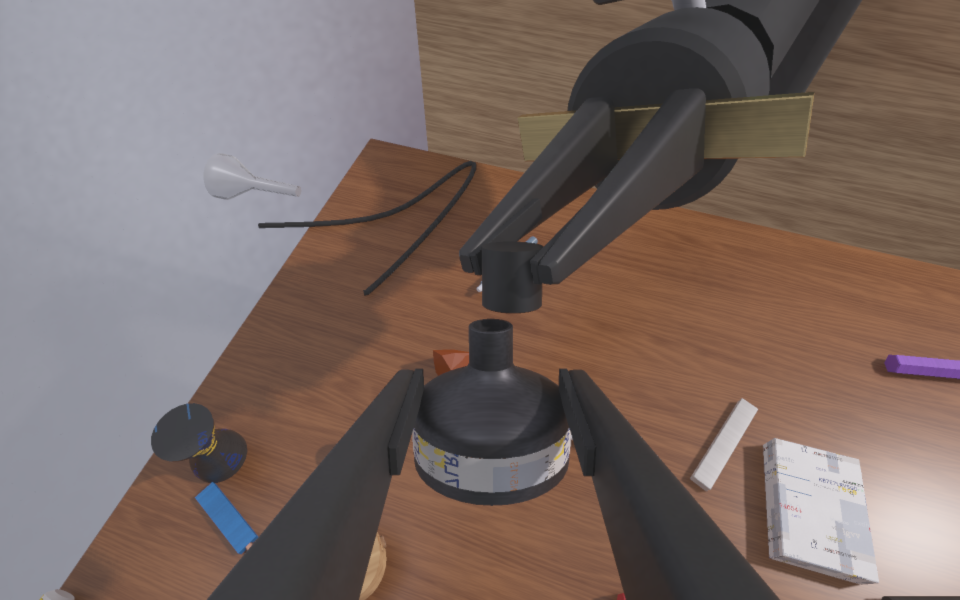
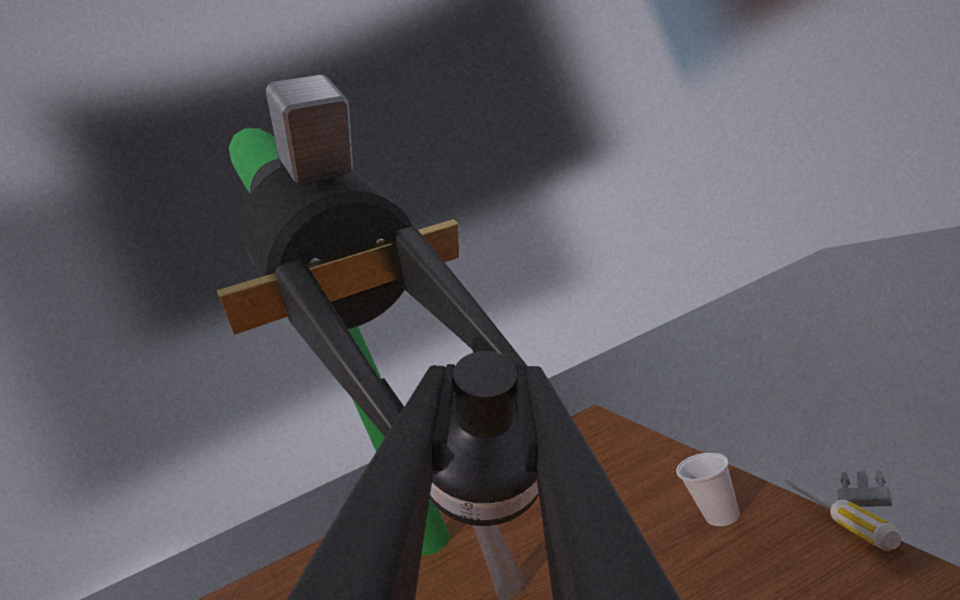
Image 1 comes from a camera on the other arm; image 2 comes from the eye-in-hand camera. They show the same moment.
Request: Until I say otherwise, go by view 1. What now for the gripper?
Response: Move the gripped lid 6 mm left and 10 mm toward the camera. Then slide it straight on.
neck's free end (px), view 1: (490, 325)
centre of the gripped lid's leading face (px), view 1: (511, 304)
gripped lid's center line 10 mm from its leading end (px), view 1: (512, 271)
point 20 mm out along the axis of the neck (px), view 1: (490, 253)
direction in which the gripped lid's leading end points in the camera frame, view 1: [0.01, 0.96, 0.26]
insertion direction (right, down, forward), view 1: [0.01, 0.96, 0.26]
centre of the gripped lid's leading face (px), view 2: (485, 414)
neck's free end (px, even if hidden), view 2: (483, 390)
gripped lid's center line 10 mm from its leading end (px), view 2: (485, 391)
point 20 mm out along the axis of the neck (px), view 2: (483, 344)
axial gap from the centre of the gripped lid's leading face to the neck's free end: 3 mm
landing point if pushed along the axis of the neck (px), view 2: (485, 420)
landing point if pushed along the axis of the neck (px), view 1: (511, 314)
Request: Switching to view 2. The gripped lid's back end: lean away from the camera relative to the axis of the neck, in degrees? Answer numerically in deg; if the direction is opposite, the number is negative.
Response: 0
